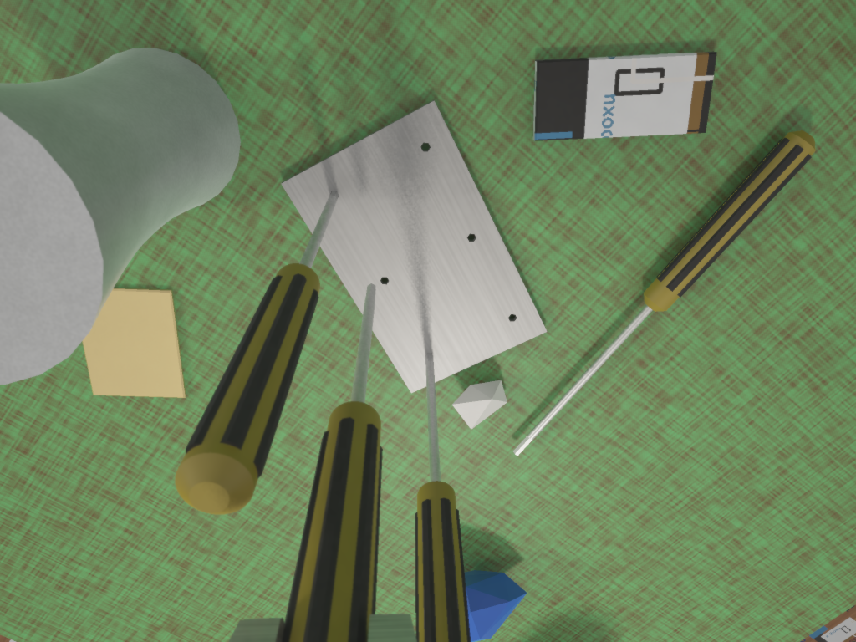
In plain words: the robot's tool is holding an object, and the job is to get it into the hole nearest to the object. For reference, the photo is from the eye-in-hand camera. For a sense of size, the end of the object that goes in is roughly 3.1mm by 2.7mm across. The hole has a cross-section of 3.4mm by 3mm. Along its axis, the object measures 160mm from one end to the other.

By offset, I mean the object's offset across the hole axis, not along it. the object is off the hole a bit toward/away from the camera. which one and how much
toward, 8.8 mm

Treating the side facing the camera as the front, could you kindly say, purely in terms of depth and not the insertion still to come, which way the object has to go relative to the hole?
Toward the back

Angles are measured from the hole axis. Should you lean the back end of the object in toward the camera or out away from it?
away

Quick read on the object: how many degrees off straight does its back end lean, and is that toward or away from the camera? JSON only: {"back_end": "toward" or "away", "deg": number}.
{"back_end": "toward", "deg": 4}

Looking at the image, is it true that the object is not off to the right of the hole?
Yes

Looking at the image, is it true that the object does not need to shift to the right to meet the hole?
No
